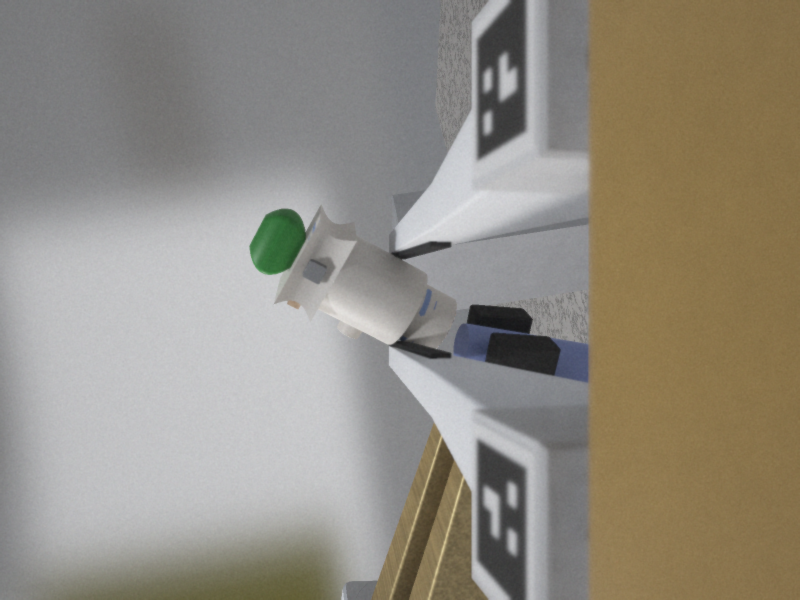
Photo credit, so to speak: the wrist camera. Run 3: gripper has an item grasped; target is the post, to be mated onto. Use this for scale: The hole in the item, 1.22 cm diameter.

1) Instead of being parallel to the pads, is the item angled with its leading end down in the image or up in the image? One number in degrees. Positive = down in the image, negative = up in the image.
27

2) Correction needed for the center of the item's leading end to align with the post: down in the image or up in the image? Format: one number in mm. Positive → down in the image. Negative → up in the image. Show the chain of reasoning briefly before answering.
Leading end at (440,326), post at (460,344)
Gap along the axis ≈ 6.2 mm
Pushed straight on, it lands at (463,329)
Its miss has a component of 14.9 px up in the image
Scale that way ≈ 3.85 px/mm
Offset = 14.9 / 3.85 = 3.9 mm
Answer: 3.9

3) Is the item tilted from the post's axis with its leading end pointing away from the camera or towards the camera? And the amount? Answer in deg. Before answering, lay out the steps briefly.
If it were straight, the item would be seen about 73° from end-on
It's seen about 72° from end-on
Its back end leans 73 - 72 = 1° towards the camera, so its leading end points away from the camera
Answer: away, 1°

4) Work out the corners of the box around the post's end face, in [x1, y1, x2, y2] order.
[453, 323, 468, 366]

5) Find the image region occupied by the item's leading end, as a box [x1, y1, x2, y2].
[424, 298, 457, 353]

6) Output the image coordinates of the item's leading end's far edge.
(431,324)

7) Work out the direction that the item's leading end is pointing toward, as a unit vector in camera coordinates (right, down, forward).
[0.86, 0.45, 0.25]

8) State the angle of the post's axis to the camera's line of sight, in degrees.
71°

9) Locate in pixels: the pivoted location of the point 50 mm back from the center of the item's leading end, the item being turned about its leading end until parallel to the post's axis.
(244,294)

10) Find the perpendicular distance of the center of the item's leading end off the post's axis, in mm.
3.9 mm
